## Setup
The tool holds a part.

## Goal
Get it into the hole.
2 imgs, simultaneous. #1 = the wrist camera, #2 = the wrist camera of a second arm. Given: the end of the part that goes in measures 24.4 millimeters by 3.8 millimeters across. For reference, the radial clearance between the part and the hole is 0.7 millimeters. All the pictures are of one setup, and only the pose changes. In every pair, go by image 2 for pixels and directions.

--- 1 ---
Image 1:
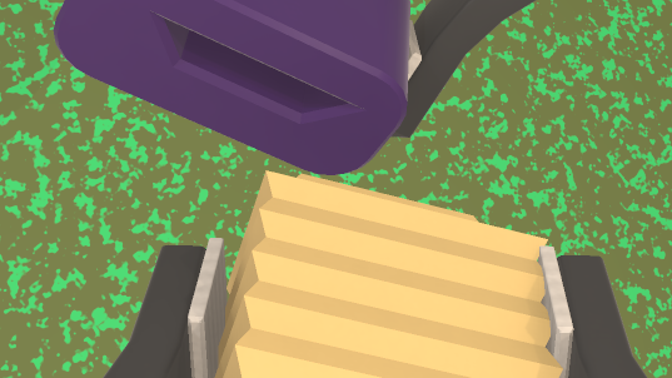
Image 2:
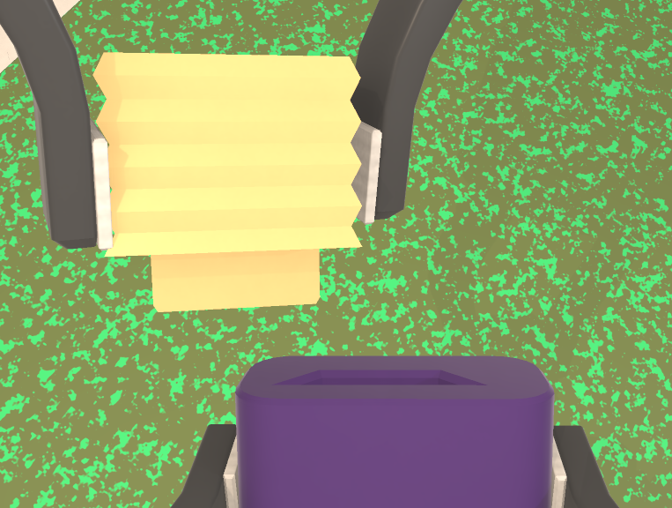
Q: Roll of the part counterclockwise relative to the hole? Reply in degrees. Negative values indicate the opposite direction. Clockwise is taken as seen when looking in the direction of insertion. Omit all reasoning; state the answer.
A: 13
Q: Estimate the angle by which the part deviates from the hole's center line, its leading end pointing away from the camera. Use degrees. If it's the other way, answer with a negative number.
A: 0

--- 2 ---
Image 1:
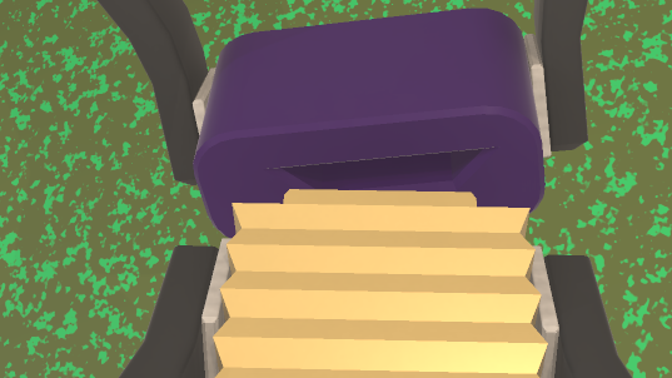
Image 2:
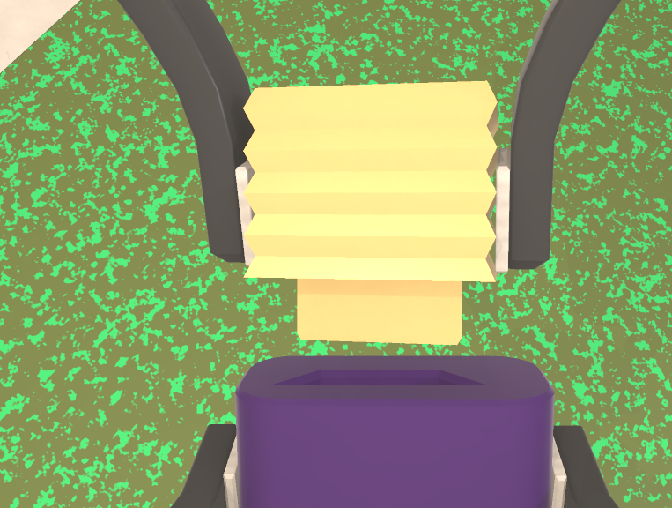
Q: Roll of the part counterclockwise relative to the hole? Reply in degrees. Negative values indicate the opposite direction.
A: -9
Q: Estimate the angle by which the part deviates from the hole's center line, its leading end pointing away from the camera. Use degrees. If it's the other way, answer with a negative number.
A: -6

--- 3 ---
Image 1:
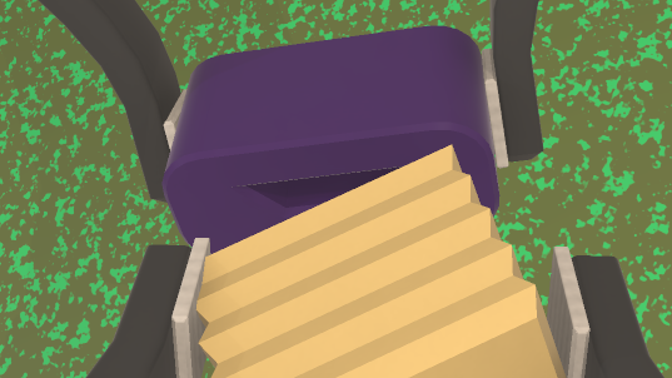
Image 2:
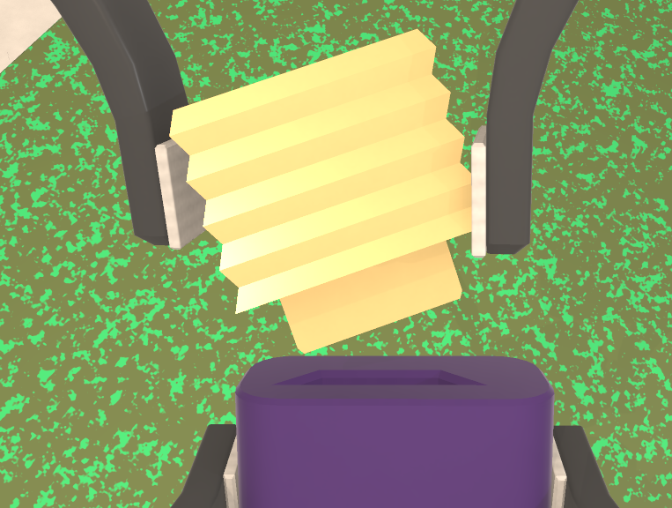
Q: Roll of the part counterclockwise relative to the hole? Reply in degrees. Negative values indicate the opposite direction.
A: 7
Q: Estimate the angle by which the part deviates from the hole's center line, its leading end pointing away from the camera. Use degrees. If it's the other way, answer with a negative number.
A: 0

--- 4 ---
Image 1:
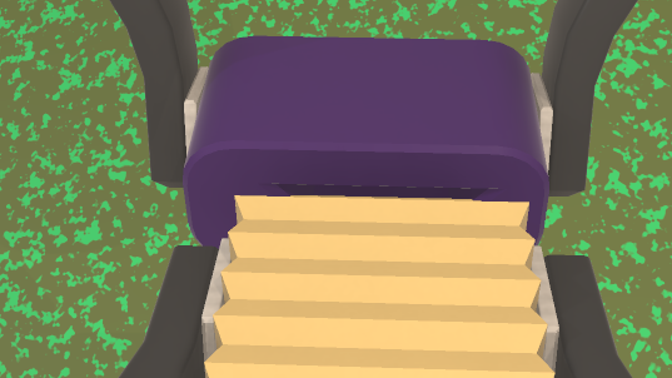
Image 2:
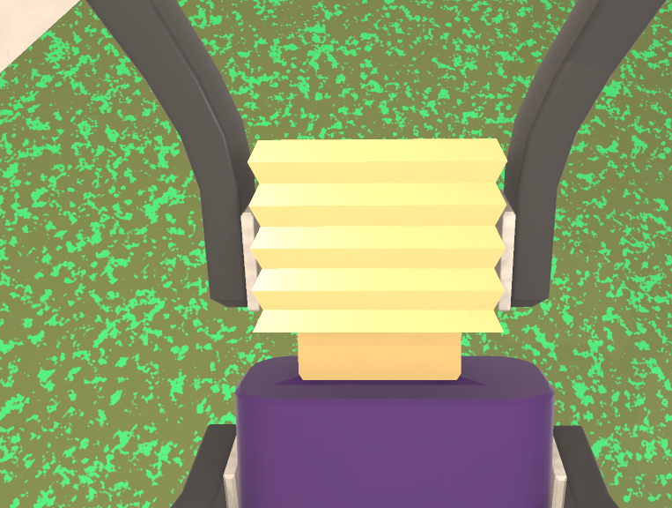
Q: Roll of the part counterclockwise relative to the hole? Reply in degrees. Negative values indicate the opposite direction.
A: 0
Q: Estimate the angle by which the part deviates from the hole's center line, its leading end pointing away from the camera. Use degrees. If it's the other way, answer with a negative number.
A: 0

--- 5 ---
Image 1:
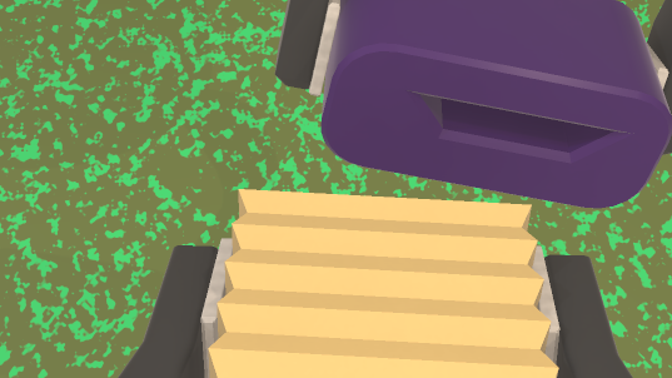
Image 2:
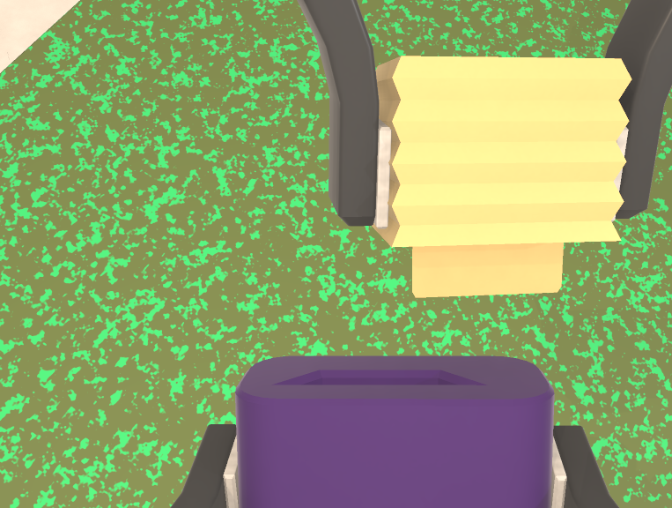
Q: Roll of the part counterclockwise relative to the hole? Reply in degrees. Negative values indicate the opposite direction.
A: 10
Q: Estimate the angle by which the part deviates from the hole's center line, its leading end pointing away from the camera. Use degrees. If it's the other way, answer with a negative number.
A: 2
